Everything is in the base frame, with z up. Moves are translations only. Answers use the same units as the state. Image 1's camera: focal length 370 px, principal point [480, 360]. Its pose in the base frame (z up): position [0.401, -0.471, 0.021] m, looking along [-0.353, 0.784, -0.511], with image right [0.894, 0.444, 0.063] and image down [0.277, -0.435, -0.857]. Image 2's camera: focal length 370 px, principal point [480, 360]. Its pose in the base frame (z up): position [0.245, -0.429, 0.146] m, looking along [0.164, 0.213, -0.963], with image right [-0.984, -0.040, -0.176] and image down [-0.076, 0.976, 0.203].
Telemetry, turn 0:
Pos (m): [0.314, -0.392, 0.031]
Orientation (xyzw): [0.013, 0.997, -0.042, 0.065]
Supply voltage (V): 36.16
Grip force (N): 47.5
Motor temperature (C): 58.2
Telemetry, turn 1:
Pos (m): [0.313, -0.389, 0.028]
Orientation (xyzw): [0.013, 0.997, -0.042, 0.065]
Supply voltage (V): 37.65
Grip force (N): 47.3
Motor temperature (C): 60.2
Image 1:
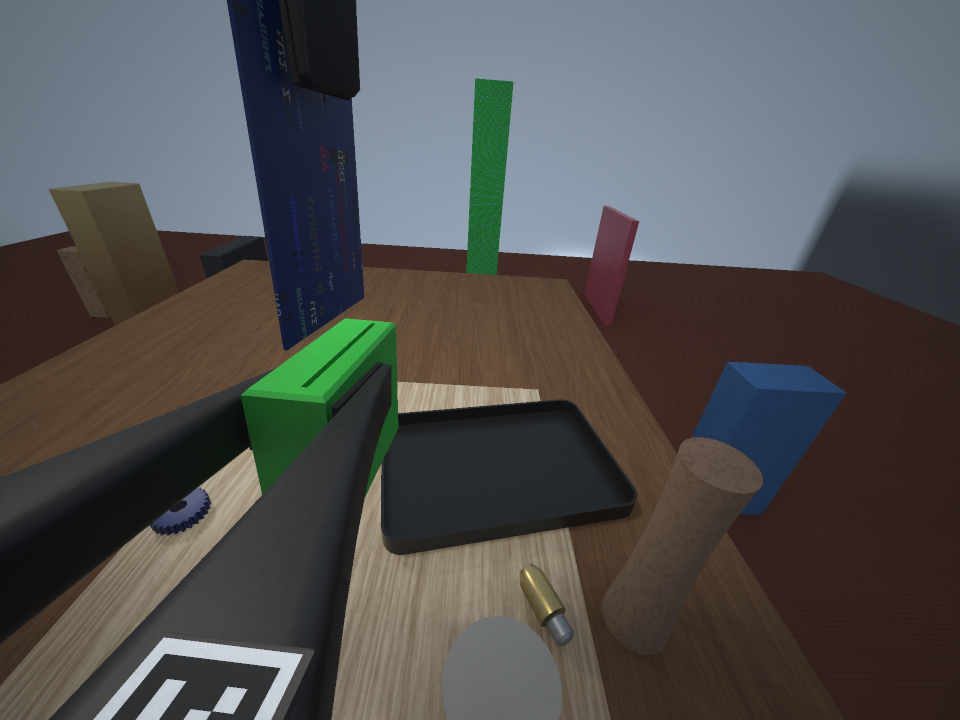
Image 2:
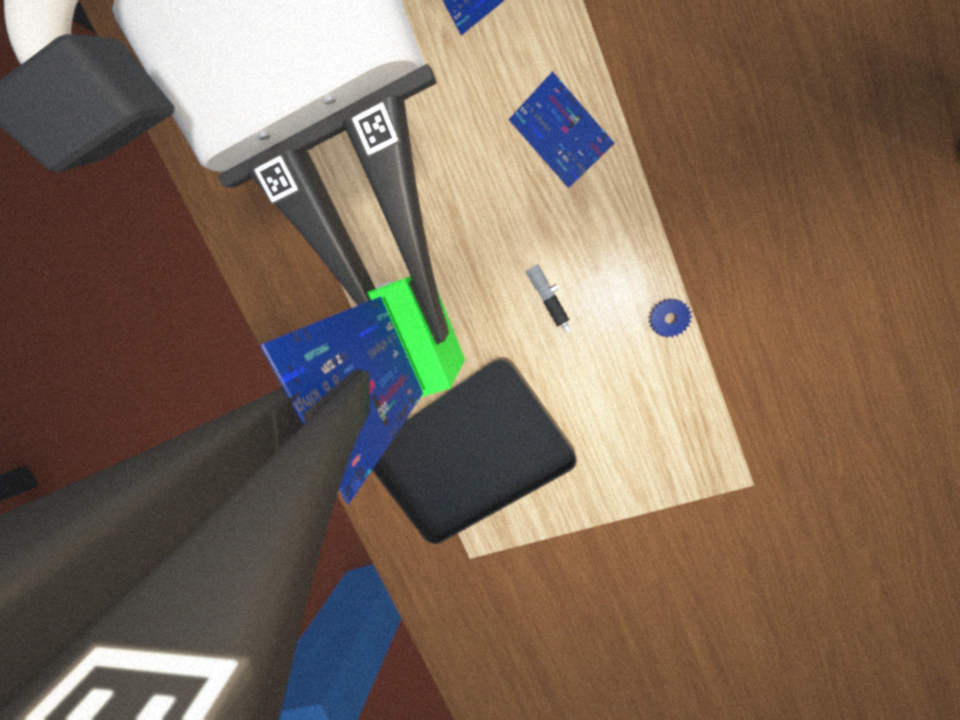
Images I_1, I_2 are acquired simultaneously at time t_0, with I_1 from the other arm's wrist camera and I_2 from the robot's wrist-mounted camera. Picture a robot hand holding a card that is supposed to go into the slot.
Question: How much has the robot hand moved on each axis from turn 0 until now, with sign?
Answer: [-0.001, 0.003, -0.003]
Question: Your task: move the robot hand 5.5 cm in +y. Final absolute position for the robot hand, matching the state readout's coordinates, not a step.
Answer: [0.313, -0.334, 0.028]
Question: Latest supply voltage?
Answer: 37.65 V
